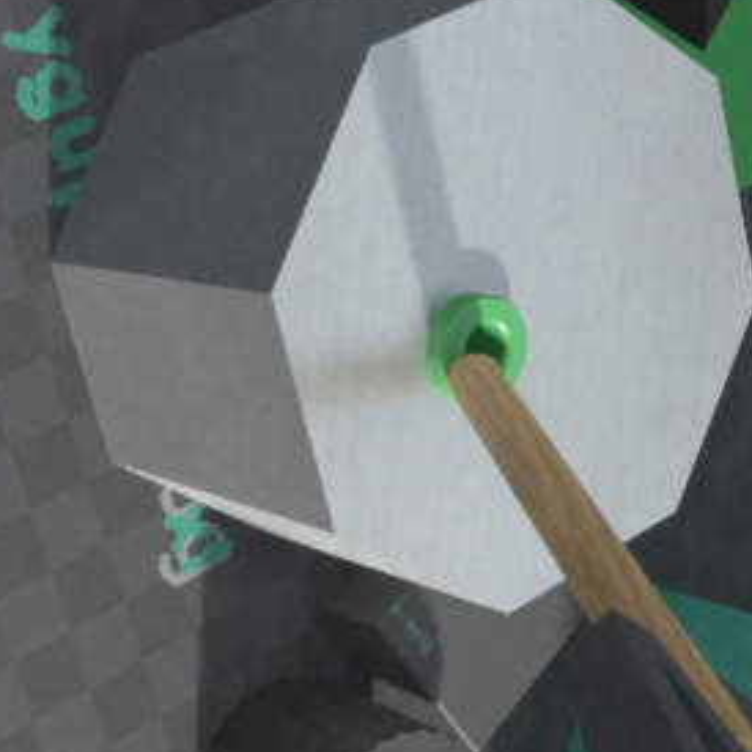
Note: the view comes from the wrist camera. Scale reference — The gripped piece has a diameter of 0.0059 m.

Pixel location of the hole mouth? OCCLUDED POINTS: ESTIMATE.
(488, 350)
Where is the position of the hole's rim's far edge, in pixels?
(508, 353)
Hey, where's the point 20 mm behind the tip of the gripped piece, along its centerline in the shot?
(523, 453)
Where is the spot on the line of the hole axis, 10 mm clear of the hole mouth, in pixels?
(554, 361)
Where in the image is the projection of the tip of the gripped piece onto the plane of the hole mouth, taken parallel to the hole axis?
(464, 374)
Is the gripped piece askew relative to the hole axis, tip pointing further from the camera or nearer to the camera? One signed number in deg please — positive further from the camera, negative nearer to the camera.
+24
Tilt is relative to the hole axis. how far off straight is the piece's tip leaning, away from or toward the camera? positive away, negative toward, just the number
+24°
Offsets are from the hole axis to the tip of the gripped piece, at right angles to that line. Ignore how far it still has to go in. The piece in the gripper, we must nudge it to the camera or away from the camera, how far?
Away from the camera, 2.8 mm.
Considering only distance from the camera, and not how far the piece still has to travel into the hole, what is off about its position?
It is too close to the camera
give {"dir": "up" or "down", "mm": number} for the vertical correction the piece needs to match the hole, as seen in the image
{"dir": "up", "mm": 3.1}
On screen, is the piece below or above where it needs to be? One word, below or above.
below
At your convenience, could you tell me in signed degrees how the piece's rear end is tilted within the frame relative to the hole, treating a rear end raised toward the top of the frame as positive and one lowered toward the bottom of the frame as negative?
-20°
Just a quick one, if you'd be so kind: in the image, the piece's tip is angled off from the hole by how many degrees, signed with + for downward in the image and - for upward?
-20°
